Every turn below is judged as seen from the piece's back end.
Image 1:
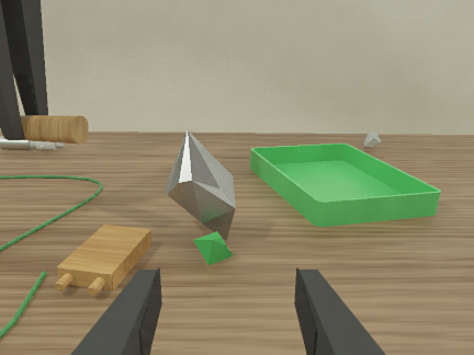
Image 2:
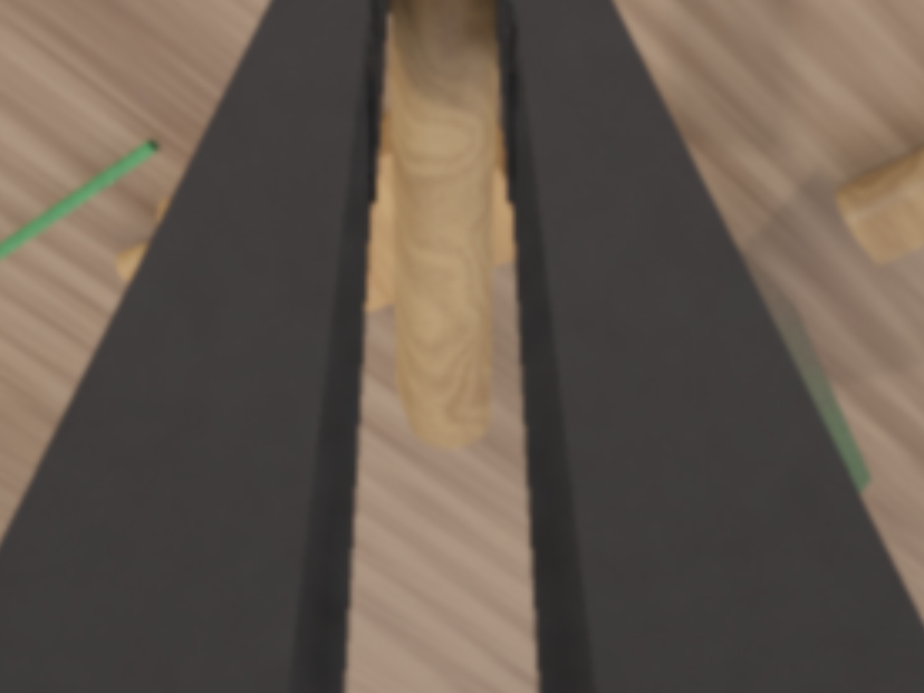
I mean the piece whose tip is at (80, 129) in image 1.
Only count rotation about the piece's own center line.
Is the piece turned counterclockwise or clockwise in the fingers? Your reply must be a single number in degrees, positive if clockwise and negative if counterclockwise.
-15
